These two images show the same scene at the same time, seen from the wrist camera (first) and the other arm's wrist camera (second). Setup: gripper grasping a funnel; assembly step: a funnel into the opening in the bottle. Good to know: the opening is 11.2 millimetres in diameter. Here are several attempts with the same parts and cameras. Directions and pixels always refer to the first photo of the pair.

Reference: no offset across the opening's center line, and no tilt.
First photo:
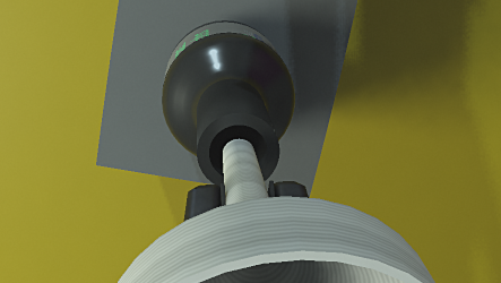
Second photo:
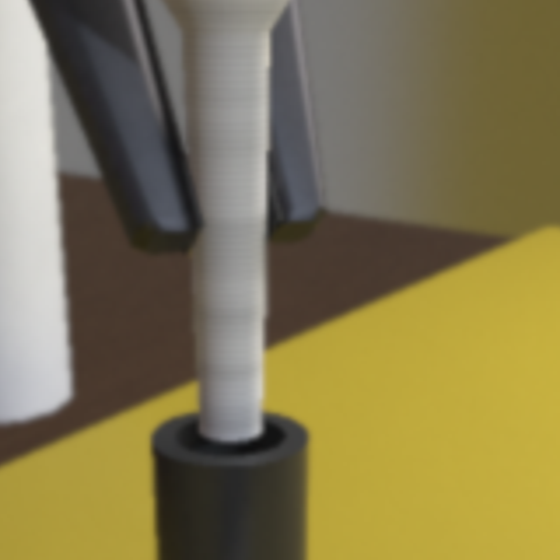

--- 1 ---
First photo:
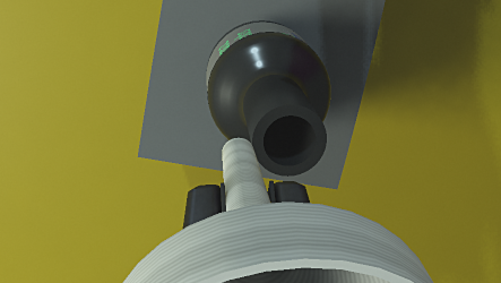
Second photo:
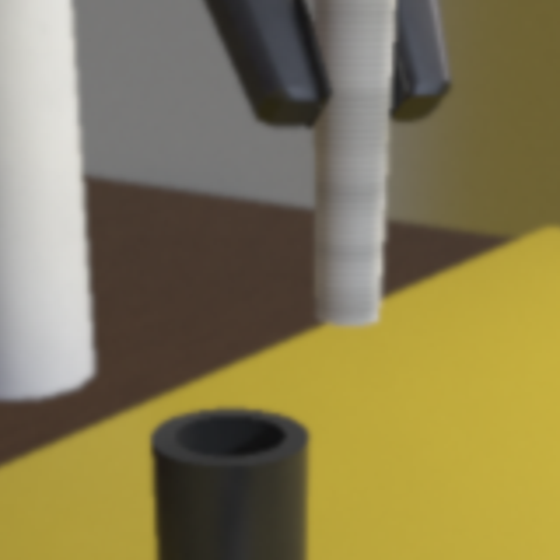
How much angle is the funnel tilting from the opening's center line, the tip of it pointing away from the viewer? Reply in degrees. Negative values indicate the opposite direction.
-1
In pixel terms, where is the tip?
[238, 152]

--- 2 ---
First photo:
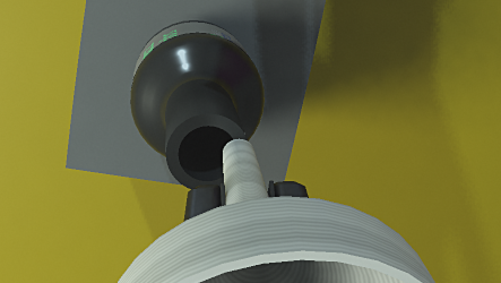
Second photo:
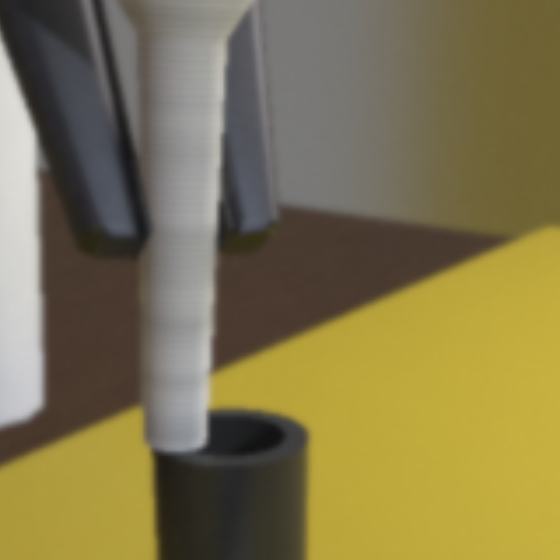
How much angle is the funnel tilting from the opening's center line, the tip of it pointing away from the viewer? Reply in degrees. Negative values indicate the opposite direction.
1
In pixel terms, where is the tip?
[238, 154]
